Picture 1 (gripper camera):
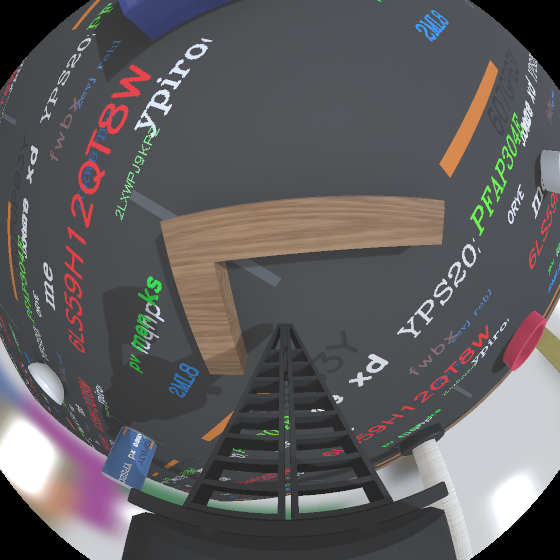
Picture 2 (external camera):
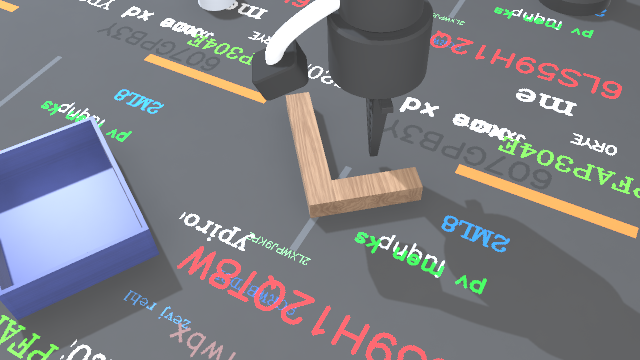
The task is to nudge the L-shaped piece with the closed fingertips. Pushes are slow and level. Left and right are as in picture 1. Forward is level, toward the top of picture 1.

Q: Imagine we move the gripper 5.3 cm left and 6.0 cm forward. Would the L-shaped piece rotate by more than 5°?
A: Yes

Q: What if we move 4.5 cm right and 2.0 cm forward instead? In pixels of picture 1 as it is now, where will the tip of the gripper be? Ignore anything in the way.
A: [365, 296]
